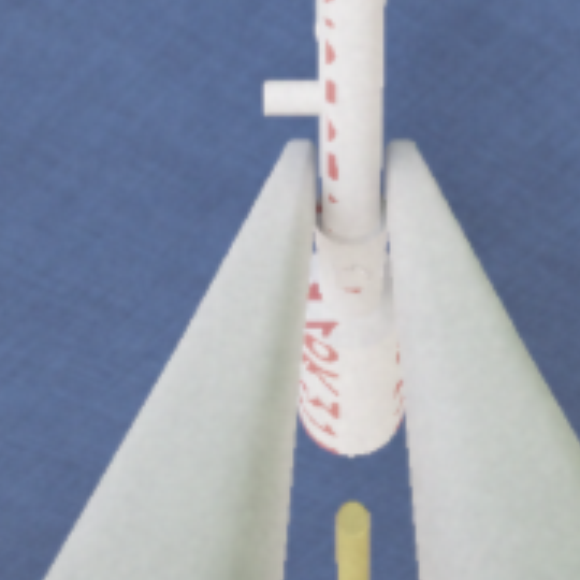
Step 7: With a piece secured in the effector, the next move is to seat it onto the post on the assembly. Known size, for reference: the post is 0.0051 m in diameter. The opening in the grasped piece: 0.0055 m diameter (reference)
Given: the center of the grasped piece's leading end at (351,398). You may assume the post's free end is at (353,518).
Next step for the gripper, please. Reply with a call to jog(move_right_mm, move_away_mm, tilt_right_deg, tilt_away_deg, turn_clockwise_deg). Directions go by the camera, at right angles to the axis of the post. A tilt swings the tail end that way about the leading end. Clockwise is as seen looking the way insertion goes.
jog(0.2, -2.5, 0, 0, 0)
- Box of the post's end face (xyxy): [336, 499, 369, 537]
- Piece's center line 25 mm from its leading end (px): (351,284)
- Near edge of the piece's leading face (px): (351,456)
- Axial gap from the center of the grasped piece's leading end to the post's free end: 26.8 mm
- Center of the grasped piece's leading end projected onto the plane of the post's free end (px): (351,499)
